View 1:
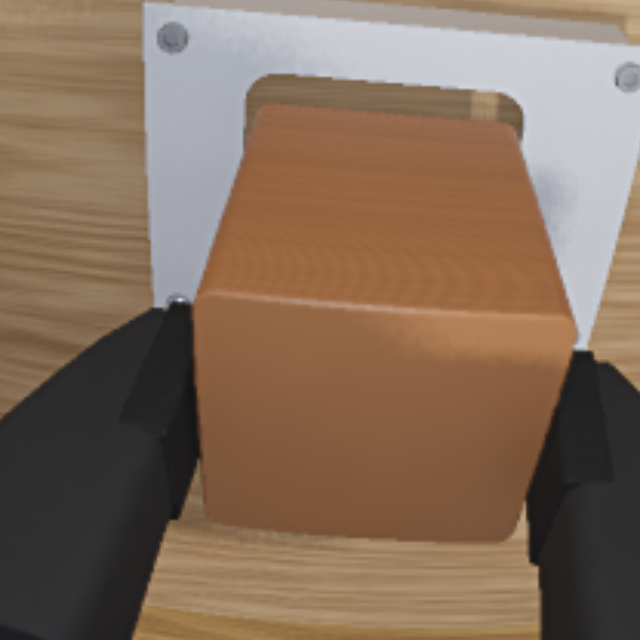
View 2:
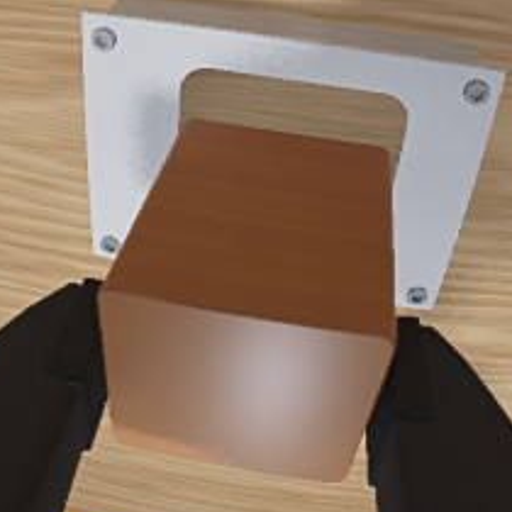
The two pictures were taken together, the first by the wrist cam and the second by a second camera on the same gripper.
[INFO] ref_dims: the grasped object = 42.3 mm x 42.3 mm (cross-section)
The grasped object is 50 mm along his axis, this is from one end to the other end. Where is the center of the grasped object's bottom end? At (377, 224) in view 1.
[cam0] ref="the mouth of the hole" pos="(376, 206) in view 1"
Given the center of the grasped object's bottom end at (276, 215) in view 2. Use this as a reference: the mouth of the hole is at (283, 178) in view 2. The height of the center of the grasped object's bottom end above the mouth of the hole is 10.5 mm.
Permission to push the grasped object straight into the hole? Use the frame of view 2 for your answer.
Not yet. Shift the grasped object 2.8 mm towards the camera. Then guide it straight in.
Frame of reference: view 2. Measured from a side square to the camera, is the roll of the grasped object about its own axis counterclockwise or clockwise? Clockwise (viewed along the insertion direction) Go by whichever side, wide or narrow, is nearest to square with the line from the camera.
Counterclockwise
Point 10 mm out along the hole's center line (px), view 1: (375, 235)
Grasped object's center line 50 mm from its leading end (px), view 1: (372, 441)
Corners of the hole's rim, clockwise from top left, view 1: (245, 69), (530, 94), (487, 318), (241, 298)
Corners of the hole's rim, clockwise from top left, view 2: (180, 63), (413, 97), (371, 273), (175, 242)
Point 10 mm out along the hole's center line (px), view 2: (278, 204)
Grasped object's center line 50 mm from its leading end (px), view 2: (234, 403)
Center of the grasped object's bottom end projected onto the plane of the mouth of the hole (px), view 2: (282, 188)
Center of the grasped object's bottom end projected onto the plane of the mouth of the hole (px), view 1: (377, 193)
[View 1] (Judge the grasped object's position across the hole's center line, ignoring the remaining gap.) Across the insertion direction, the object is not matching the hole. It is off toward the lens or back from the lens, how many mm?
Toward the lens, 2.7 mm.
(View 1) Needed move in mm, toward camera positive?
-2.7 mm
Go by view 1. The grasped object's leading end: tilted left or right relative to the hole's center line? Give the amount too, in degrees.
0 degrees
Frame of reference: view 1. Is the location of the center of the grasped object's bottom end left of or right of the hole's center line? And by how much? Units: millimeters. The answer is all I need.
Right, 0.2 mm
